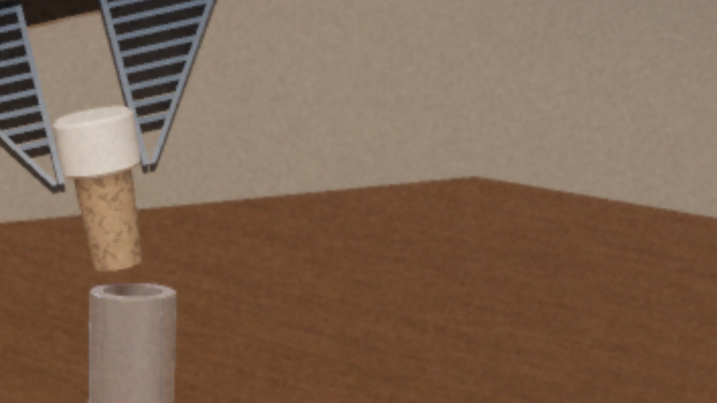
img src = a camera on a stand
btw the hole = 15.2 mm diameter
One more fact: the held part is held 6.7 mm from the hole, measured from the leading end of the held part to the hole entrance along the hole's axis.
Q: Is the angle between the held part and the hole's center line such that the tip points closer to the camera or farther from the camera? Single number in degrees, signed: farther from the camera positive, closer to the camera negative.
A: 3
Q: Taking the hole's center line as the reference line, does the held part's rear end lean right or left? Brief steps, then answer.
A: Tip at (118,264)
30 mm back along its center line: (98,150)
If it were straight, that would be at (119,148)
The difference has a component of 21.5 px left
At about 3.95 px/mm, that's 21.5 / 3.95 = 5.4 mm
Its rear end leans asin(5.4 / 30) = 10° that way, so its tip points right
So: left
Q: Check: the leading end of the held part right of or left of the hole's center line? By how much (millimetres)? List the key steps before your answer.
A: Tip at (118,264), hole at (133,290)
Gap along the axis ≈ 6.7 mm
Pushed straight in, it lands at (117,289)
Its miss has a component of 15.3 px left
Scale that way ≈ 3.92 px/mm
Offset = 15.3 / 3.92 = 3.9 mm
So: left, 3.9 mm
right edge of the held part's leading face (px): (142,260)
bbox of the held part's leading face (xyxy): [94, 257, 142, 270]
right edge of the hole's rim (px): (162,291)
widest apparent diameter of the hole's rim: 59 px
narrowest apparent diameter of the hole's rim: 11 px
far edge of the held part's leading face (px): (118,258)
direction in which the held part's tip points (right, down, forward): [0.19, 0.96, 0.19]
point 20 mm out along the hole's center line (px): (134,213)
